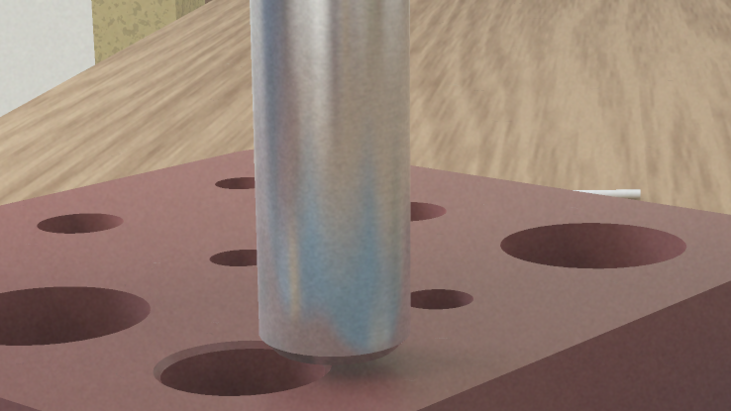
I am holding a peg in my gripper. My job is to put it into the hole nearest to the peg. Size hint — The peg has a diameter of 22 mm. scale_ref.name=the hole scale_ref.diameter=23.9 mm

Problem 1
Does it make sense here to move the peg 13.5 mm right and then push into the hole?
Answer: Not yet. That move goes the wrong way. Tilt the peg's rear end 2.1° to the far side, pivoting on its leading end. Shift the peg 13.5 mm left. Then guide it straight in.
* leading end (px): [335, 344]
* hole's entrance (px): [242, 366]
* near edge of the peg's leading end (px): [337, 365]
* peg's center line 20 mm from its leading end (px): [333, 210]
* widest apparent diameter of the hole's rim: 164 px
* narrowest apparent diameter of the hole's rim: 51 px
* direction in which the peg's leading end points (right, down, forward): [0.01, 0.96, 0.29]
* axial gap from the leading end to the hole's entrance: 2.9 mm
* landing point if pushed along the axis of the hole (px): [335, 362]
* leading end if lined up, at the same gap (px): [241, 347]
